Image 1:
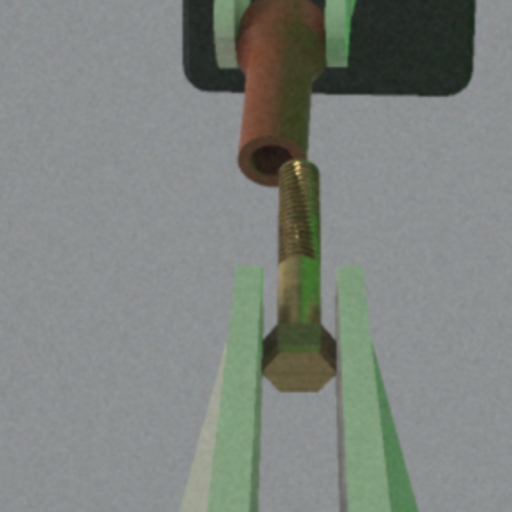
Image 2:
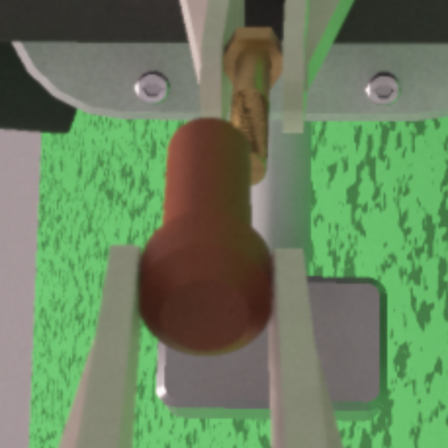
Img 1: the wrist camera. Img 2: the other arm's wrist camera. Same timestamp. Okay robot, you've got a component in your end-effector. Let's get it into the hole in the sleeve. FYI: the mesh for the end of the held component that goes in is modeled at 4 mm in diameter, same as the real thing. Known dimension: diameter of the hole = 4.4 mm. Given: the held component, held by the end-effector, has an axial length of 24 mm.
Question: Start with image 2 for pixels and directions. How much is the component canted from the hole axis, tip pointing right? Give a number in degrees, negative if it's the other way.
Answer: -2.5

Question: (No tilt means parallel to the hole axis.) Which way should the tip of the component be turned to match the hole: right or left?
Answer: Right

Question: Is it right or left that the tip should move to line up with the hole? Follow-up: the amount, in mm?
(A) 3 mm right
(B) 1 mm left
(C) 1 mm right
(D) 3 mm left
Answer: D

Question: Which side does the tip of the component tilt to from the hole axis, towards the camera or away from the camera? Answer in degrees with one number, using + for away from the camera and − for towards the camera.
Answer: 1.3

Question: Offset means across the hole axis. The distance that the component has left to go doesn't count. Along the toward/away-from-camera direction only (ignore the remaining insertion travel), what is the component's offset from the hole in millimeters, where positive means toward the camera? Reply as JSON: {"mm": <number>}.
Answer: {"mm": -7}

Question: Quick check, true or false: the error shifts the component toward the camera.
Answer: False

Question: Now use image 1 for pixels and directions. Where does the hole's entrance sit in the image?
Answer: [272, 161]

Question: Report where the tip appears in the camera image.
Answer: [299, 172]

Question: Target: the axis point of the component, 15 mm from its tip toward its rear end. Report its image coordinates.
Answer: [299, 292]

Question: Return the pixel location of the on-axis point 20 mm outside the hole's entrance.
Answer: [259, 307]

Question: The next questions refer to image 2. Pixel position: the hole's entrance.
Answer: [209, 153]

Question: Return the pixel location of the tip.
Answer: [246, 170]

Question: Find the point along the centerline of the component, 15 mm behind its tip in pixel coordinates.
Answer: [251, 92]

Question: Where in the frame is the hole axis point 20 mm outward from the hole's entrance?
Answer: [211, 50]

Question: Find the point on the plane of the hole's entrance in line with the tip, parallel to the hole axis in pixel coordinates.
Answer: [246, 222]

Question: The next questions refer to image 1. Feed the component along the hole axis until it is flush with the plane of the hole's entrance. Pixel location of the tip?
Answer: [303, 110]
